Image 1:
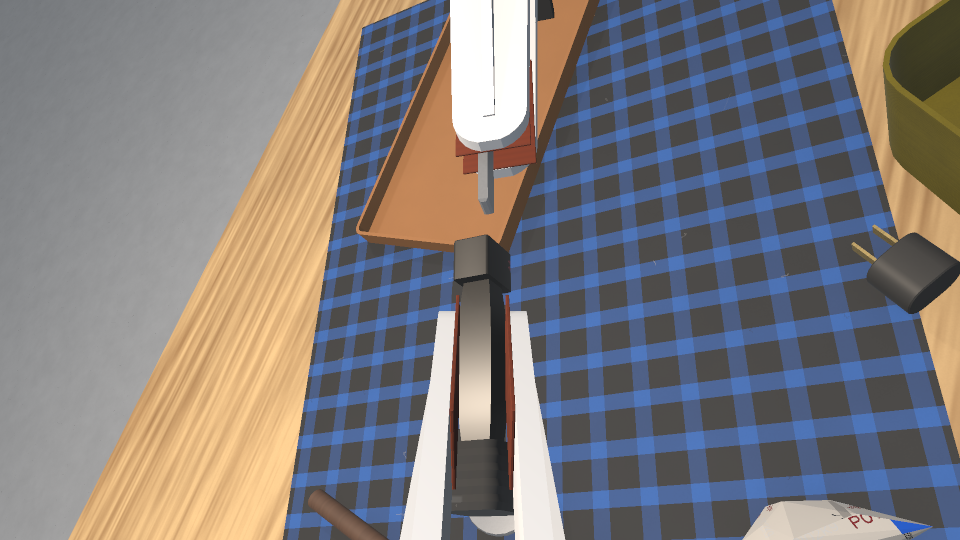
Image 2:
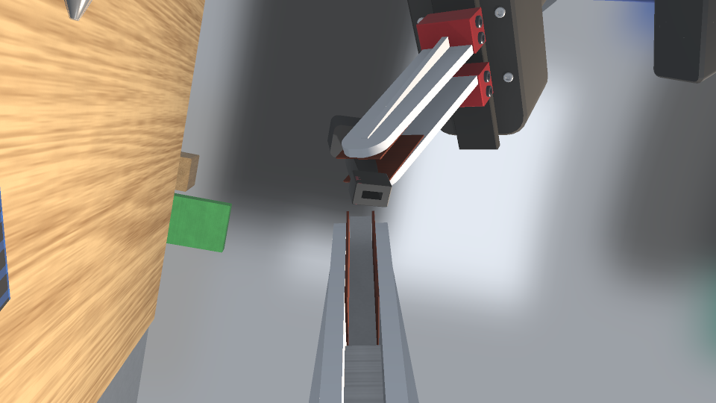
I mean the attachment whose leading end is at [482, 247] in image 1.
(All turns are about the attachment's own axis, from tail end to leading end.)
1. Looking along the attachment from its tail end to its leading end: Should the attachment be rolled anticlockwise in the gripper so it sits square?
no
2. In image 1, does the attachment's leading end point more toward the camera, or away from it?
away
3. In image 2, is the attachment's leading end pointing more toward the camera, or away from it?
toward
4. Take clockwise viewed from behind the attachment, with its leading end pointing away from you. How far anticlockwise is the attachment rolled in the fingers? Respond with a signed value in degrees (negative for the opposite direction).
+25.9
